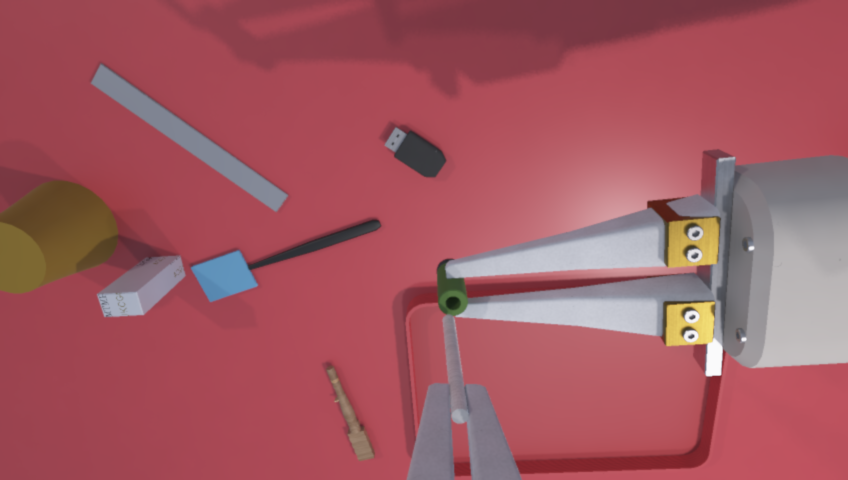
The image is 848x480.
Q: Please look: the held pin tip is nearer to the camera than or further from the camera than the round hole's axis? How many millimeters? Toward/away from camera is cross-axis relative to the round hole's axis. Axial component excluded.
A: further, 5 mm

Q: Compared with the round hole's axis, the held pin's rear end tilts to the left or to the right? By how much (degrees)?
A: right, 1 degree

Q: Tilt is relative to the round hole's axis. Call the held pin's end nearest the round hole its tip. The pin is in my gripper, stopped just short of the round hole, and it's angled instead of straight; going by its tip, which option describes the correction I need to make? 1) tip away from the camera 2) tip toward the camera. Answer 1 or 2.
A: 2

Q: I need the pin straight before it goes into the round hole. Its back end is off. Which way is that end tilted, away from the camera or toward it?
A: Toward the camera.

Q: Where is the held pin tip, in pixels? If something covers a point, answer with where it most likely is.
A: (448, 320)

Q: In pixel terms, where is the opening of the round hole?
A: (453, 303)

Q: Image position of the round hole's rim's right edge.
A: (460, 302)

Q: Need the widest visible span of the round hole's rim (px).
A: 15 px

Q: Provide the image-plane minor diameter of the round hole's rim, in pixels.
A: 13 px

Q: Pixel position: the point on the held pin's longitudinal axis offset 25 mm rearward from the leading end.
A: (452, 352)

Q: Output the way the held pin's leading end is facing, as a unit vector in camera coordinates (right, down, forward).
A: [0.00, -0.27, 0.96]

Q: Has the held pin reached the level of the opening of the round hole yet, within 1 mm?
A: no

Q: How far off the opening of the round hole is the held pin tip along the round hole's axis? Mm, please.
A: 3 mm

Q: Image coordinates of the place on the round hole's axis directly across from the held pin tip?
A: (453, 307)

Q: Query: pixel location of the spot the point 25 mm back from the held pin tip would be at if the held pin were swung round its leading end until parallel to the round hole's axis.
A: (451, 357)

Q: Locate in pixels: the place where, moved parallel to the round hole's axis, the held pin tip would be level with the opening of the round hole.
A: (448, 316)

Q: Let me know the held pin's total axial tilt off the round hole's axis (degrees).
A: 5 degrees
